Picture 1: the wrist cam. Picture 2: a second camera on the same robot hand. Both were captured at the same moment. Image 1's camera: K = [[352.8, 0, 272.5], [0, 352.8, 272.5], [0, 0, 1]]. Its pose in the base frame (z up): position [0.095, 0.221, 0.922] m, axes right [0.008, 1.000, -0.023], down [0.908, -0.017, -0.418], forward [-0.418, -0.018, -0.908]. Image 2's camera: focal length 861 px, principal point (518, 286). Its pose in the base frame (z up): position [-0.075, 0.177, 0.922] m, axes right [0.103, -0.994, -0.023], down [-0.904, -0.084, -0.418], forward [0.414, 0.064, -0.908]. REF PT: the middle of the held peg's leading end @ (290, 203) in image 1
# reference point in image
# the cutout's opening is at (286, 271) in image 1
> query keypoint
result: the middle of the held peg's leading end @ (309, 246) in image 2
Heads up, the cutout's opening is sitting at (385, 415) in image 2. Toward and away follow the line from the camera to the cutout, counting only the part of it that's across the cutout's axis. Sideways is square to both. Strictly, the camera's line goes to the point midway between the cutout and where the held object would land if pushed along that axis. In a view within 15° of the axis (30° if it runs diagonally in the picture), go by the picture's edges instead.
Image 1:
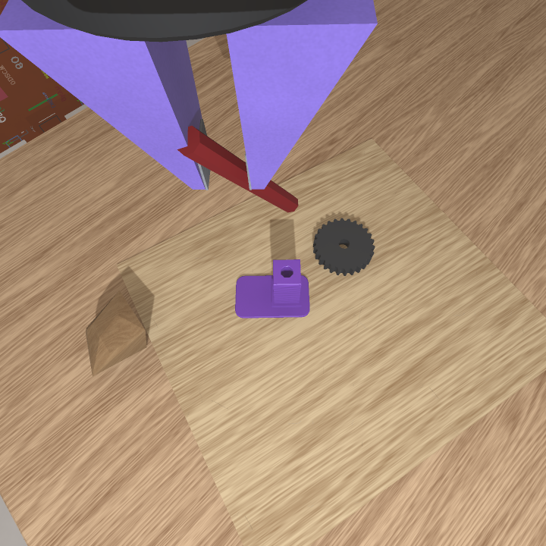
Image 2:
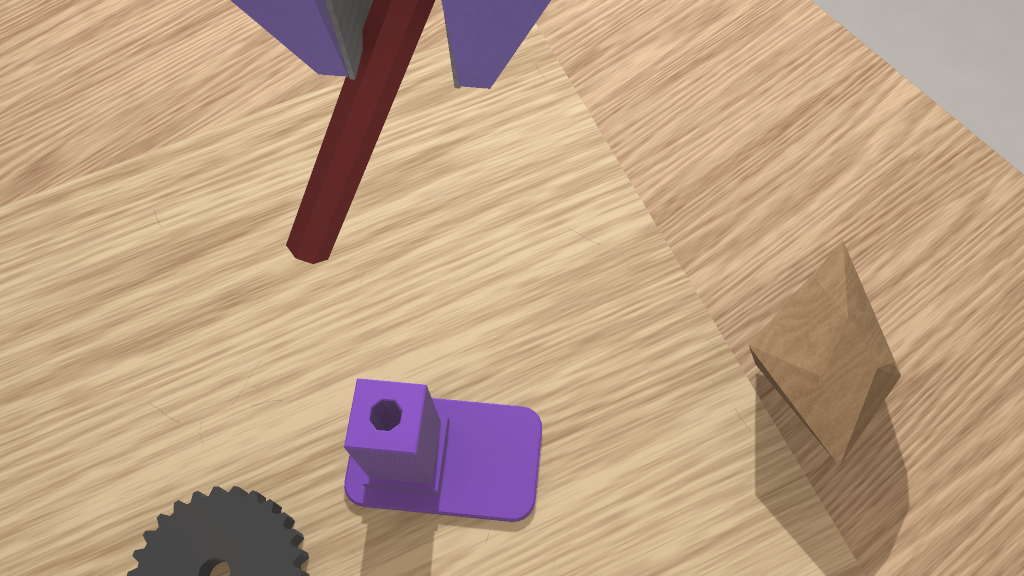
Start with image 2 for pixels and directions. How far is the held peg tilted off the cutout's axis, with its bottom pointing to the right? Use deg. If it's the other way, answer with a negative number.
-31
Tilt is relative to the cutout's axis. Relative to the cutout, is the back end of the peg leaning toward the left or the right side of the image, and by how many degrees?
Toward the right side, 31 degrees
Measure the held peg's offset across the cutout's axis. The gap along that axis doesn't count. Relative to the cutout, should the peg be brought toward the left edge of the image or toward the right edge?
It should be brought toward the left edge.
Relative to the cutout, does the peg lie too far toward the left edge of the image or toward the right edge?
It lies too far toward the right edge.
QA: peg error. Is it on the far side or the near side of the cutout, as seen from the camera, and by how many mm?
Far side, 4.9 mm
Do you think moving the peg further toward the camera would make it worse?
No
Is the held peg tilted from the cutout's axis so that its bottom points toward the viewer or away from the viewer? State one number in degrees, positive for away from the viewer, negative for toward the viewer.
-1
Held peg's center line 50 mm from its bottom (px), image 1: (237, 171)
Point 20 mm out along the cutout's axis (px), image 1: (287, 259)
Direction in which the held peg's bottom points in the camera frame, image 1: [0.42, 0.05, 0.91]
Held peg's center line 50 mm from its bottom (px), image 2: (395, 22)
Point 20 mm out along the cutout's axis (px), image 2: (372, 393)
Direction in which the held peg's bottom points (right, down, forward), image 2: [-0.41, 0.62, 0.67]
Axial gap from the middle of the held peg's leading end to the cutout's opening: 8.99 cm
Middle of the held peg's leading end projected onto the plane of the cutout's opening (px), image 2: (387, 394)
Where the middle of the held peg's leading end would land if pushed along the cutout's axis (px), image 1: (287, 279)
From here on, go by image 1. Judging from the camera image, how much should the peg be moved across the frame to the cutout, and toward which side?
0.7 mm toward the left
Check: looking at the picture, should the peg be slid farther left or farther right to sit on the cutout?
Farther left
